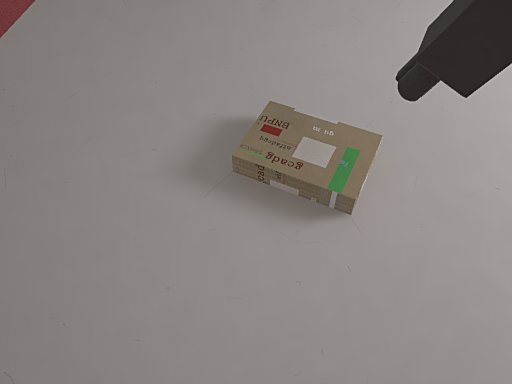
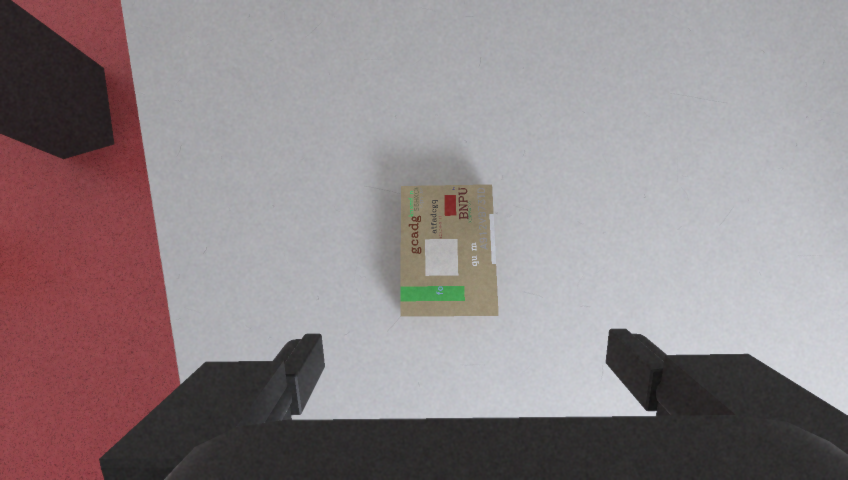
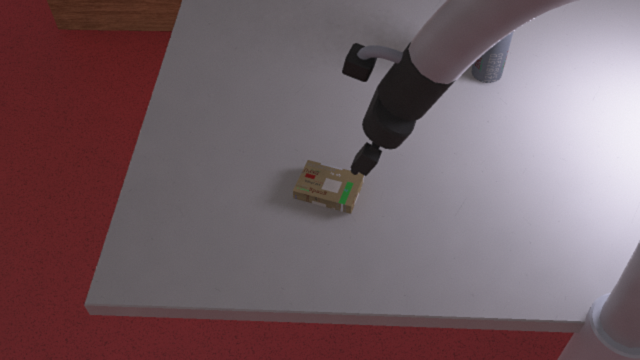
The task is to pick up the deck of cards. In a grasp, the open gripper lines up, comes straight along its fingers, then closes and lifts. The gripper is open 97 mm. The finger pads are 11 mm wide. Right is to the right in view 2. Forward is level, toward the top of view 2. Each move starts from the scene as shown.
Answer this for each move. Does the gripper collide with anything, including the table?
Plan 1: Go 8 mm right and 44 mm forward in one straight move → No
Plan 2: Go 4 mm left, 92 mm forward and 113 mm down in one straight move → No
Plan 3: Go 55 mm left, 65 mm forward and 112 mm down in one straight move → Yes
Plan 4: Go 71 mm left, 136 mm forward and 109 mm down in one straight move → No
